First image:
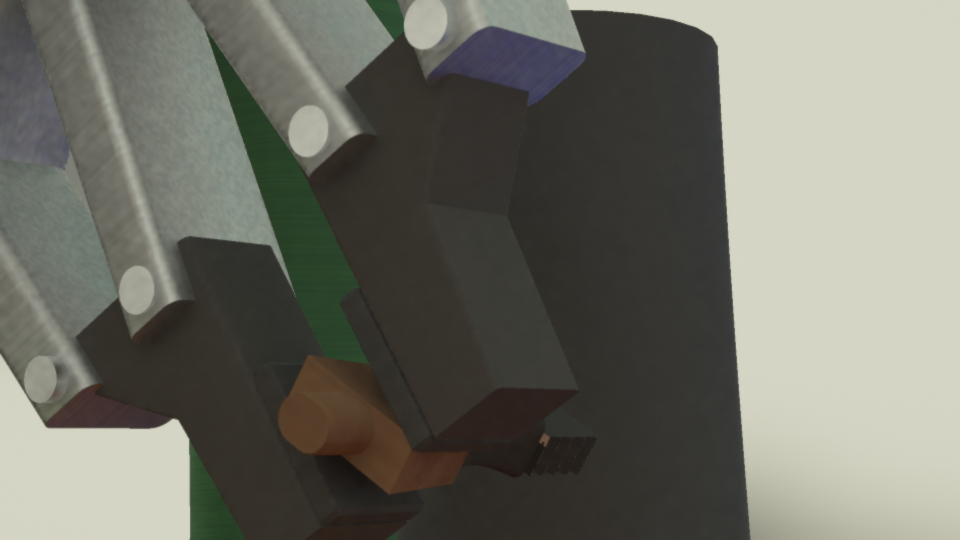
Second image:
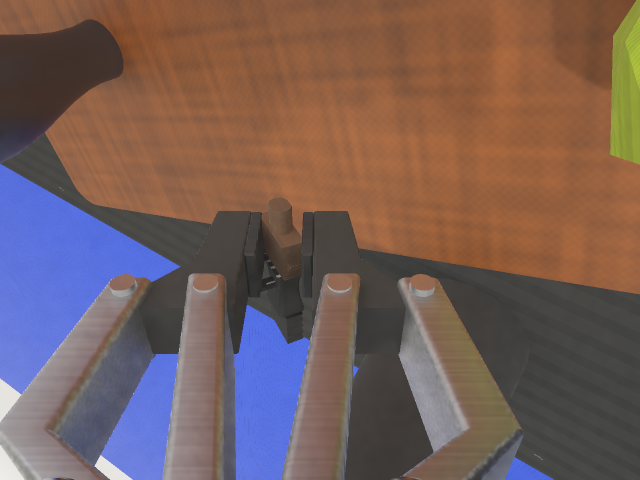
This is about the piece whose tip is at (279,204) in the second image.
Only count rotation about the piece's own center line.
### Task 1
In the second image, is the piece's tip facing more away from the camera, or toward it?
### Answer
Toward

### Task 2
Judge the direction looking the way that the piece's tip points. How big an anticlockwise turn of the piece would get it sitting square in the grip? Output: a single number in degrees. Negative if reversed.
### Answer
26

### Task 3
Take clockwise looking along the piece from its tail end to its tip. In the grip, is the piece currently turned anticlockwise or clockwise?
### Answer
Clockwise

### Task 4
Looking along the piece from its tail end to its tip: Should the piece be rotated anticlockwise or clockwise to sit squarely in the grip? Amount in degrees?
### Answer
Anticlockwise, 26°
